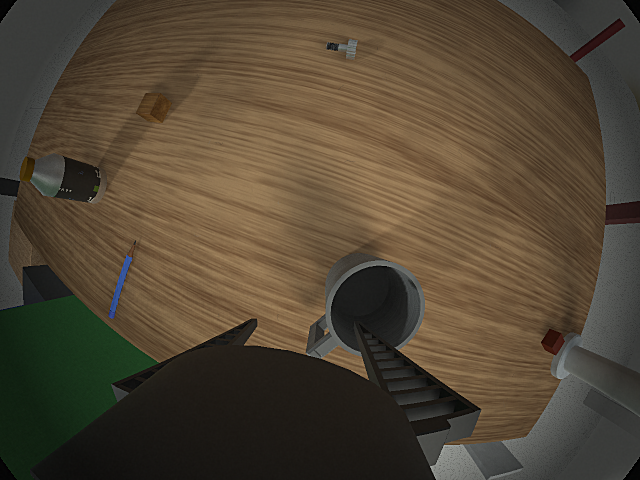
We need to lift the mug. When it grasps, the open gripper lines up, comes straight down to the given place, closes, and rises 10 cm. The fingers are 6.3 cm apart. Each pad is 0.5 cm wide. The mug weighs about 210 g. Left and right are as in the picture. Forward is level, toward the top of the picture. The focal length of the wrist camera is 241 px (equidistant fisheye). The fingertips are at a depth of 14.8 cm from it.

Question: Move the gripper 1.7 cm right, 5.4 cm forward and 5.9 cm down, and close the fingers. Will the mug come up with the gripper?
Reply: No
